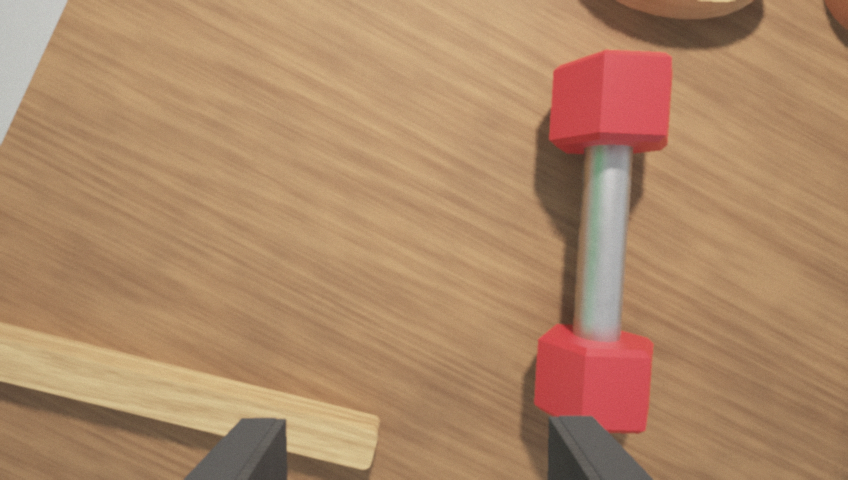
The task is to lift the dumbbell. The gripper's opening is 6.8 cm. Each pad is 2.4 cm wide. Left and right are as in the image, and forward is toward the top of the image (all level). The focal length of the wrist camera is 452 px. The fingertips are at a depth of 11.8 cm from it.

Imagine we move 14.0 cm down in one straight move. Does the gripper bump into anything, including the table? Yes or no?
No
